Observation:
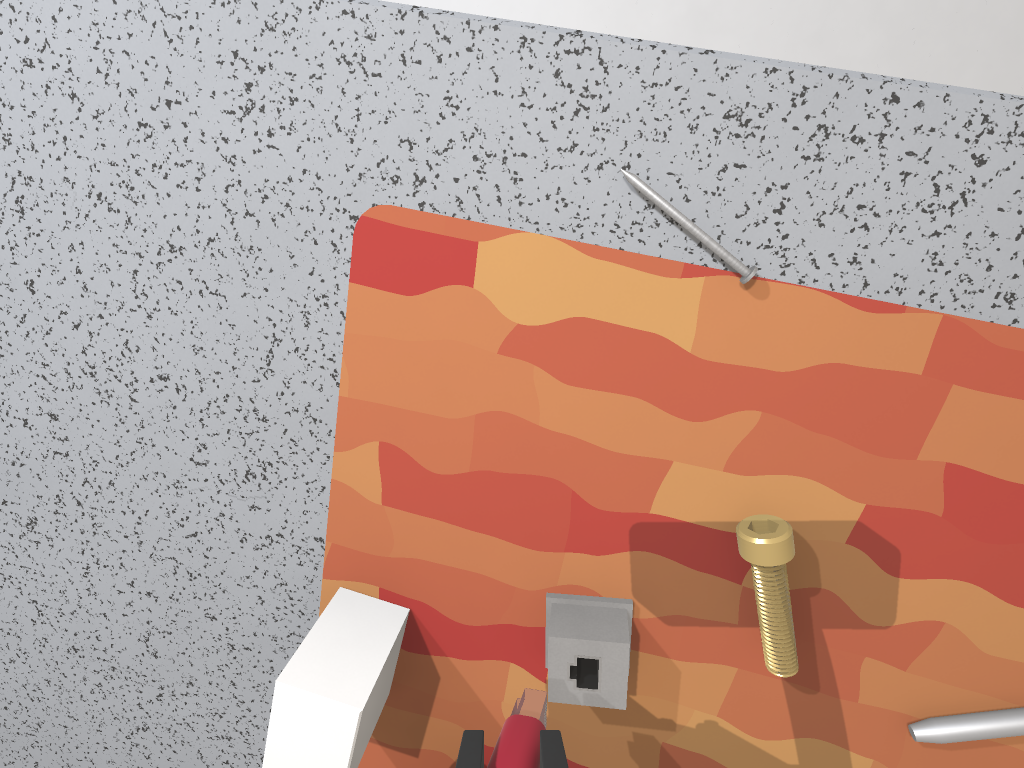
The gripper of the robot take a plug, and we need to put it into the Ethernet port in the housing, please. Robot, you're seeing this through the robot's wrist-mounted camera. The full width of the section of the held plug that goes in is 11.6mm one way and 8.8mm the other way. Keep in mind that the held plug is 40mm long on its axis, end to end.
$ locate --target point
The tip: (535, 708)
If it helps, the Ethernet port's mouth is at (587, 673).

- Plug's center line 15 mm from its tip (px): (525, 742)
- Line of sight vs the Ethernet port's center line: 44°
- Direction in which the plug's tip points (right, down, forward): [0.23, -0.02, 0.97]
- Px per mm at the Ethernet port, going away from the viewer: 2.5
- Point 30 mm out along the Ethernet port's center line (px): (587, 762)
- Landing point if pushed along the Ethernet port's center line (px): (540, 664)
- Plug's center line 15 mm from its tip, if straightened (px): (530, 756)
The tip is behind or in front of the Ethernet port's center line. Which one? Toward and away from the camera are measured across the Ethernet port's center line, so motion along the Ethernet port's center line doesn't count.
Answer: In front
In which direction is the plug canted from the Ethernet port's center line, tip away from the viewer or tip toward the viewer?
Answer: Away
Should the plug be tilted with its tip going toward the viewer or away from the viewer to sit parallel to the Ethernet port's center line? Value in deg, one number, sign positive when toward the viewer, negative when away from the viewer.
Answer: 15
